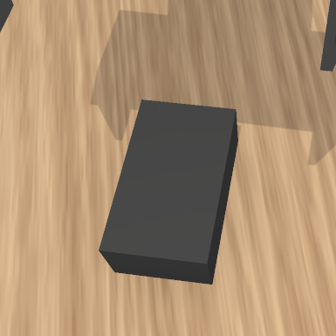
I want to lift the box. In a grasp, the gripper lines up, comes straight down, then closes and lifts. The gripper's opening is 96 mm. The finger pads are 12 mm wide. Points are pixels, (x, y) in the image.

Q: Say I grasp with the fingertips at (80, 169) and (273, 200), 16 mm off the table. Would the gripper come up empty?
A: No
